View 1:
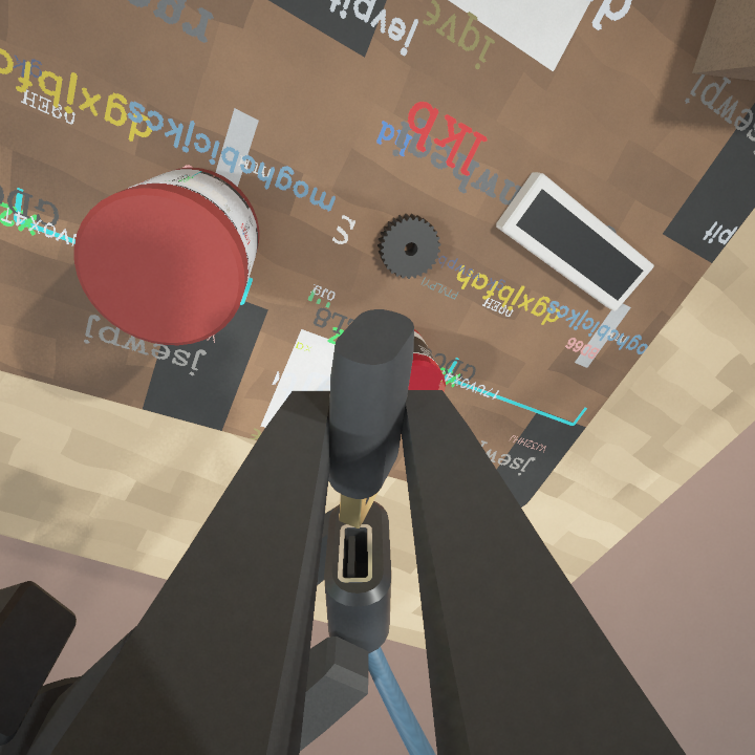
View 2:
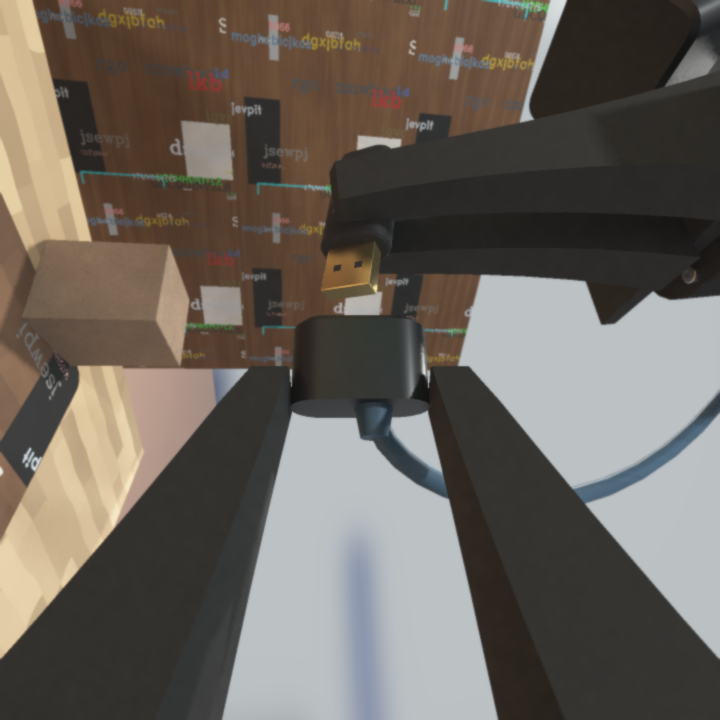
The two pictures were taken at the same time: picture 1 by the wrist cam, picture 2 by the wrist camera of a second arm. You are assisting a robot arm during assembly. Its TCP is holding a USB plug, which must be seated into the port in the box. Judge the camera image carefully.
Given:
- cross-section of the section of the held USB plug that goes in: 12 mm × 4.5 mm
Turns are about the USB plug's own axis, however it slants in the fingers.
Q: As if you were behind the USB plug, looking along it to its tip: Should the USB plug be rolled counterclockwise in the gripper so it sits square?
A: yes
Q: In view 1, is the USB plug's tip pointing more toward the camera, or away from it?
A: away
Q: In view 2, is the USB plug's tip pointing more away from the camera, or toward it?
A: toward
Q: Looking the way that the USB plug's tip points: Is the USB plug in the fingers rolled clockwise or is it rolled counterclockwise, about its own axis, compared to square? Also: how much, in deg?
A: clockwise, 24°
